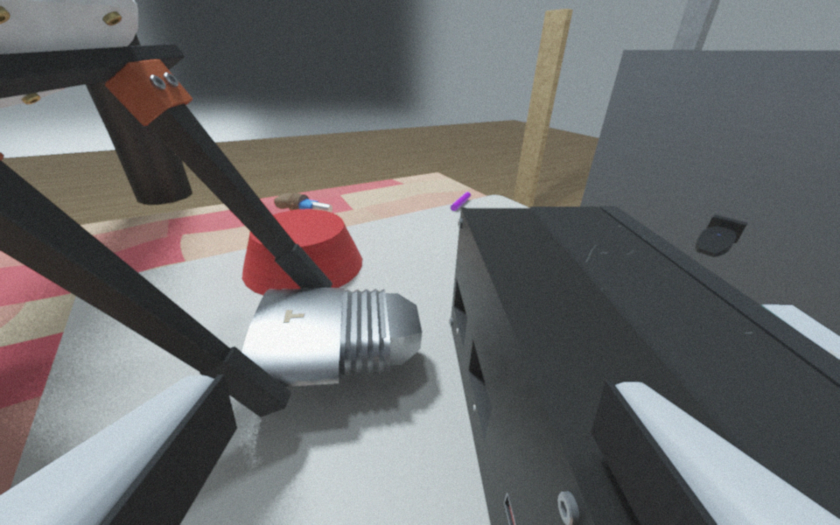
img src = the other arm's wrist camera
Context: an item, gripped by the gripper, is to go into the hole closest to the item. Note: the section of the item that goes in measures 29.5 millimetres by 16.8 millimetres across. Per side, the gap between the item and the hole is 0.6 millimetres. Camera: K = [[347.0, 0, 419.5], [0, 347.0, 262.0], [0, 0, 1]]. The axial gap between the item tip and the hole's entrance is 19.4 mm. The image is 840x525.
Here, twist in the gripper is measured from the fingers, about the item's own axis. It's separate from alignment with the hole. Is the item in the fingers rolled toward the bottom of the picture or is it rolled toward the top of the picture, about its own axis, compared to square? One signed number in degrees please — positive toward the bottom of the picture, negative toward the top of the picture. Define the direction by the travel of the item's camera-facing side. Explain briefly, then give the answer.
Across its tip, its midline runs from (417, 334) to (419, 317)
Square in the fingers, that would run from (417, 334) to (419, 318)
So it's rolled about 2° toward the top of the picture
=> -2

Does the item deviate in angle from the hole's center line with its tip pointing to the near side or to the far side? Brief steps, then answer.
Tip at (418, 326)
50 mm back along its center line: (306, 330)
If it were straight, that would be at (309, 328)
The difference has a component of 2.7 px to the near side
At about 0.57 px/mm, that's 2.7 / 0.57 = 4.7 mm
Its tail end leans asin(4.7 / 50) = 5° that way, so its tip points to the far side
=> Far side

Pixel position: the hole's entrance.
(459, 311)

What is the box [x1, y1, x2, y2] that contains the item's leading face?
[415, 304, 422, 349]

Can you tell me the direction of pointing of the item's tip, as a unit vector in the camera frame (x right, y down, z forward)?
[0.99, -0.01, 0.16]

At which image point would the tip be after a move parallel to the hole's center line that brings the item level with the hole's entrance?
(459, 325)
